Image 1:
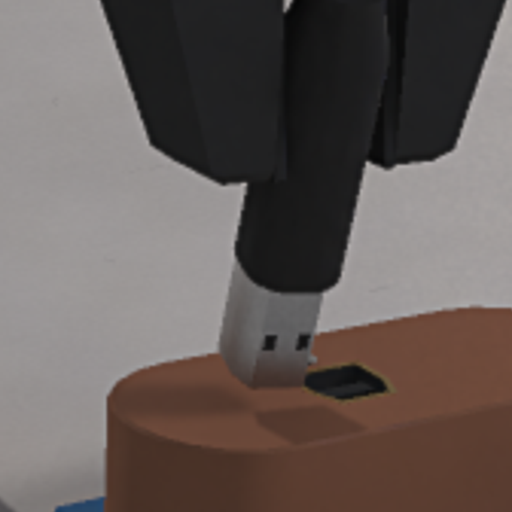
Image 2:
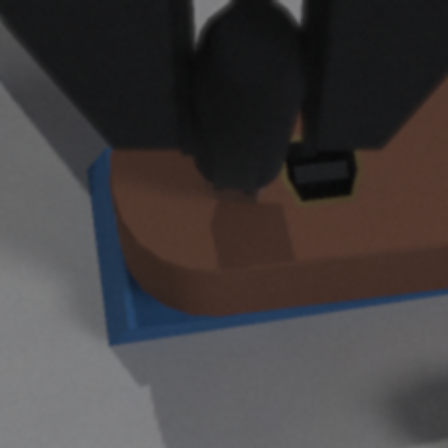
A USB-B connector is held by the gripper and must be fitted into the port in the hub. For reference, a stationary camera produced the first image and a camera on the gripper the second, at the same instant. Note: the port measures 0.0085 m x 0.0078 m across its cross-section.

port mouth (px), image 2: (321, 168)
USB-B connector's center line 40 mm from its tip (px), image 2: (253, 51)
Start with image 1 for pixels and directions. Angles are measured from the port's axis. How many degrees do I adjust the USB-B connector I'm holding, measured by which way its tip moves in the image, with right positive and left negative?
7°
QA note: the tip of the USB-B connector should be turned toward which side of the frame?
Right
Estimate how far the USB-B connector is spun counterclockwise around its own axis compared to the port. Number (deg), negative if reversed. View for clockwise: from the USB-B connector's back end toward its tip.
-15
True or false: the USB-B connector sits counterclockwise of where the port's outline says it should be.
False.
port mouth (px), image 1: (344, 383)
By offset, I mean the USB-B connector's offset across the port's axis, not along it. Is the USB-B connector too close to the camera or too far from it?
Too close
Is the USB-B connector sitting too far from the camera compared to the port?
No
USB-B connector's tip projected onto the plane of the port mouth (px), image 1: (263, 403)
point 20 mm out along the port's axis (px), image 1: (357, 196)
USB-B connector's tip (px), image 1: (265, 369)
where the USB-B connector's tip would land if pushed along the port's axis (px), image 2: (235, 185)
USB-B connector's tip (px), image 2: (235, 170)
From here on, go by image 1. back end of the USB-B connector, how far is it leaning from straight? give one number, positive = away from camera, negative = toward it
-11°
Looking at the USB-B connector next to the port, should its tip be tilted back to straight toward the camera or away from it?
Its tip should be tilted back toward the camera.
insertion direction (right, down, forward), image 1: [-0.08, 0.87, 0.48]
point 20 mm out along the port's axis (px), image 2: (337, 76)
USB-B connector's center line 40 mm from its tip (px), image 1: (340, 8)
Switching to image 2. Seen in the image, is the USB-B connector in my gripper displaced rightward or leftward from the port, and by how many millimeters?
Leftward, 10.1 mm
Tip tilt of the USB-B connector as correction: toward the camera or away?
As correction, the tip should be tilted 13° toward the camera.
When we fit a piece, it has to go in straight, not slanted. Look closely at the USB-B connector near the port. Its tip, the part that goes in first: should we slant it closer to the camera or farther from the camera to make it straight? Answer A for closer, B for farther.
A
